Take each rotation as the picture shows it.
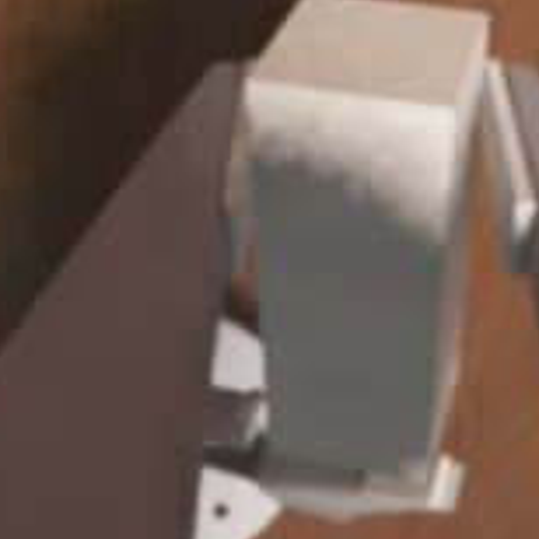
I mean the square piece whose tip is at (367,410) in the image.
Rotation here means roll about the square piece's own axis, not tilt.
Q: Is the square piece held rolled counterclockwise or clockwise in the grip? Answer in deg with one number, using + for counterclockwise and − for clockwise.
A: -15
